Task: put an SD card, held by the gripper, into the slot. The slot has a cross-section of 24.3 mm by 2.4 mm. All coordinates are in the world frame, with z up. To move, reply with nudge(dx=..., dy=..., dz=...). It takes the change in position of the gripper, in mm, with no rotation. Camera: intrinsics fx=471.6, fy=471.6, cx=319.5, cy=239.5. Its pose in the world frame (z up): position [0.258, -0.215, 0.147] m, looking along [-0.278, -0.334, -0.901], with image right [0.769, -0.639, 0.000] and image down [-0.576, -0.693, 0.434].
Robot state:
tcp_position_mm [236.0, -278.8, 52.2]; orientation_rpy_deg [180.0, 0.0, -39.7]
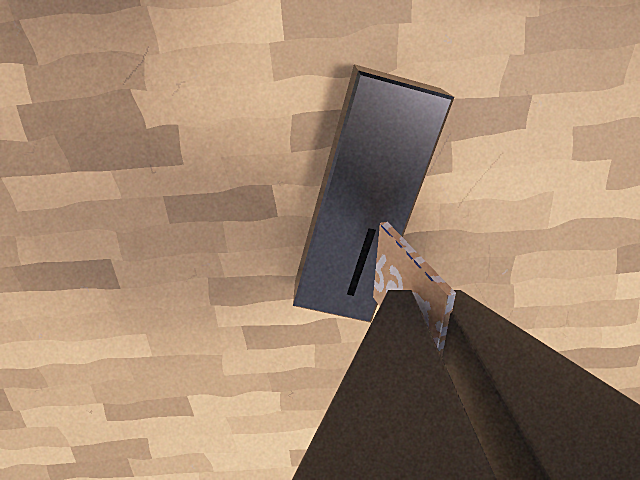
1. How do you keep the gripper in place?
nudge(dx=0.0, dy=0.0, dz=0.0)

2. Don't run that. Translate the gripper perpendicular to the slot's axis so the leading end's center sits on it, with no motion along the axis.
nudge(dx=-9.0, dy=-5.5, dz=0.0)
